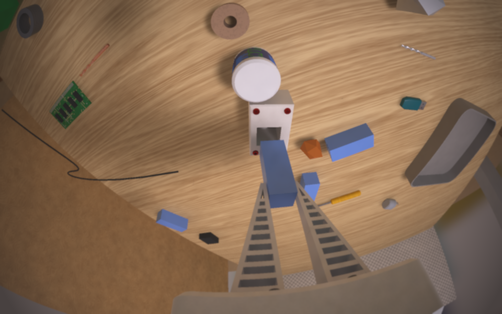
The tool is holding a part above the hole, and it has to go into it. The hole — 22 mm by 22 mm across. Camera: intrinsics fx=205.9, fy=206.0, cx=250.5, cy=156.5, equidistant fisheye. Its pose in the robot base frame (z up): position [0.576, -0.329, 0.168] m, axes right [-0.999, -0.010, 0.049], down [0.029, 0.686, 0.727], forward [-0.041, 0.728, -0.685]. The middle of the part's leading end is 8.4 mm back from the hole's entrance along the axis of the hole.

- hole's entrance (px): (268, 136)
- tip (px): (271, 148)
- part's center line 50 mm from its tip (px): (280, 195)
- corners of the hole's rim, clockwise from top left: (256, 127), (281, 126), (279, 145), (256, 145)
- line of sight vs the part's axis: 47°
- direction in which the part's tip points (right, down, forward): [-0.09, -0.74, 0.67]
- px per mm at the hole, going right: 1.1
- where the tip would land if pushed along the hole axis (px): (270, 142)

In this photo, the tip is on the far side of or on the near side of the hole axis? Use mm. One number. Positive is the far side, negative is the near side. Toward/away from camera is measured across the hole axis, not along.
7.3

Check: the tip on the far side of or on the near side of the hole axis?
far side

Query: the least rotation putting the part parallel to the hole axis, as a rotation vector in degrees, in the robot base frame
[1, 2, 0]

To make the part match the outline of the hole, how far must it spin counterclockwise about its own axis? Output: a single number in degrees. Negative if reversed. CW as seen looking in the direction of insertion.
0

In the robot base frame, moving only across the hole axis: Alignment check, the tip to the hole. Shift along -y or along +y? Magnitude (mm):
-y, 7.1 mm

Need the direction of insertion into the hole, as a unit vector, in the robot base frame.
[0.00, 0.00, -1.00]

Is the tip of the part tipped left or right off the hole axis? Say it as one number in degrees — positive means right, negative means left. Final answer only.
-2

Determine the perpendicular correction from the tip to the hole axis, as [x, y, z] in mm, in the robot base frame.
[2.1, -7.1, 0.0]

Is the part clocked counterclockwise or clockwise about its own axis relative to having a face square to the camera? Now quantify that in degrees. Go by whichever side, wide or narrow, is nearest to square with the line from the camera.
clockwise, 12°
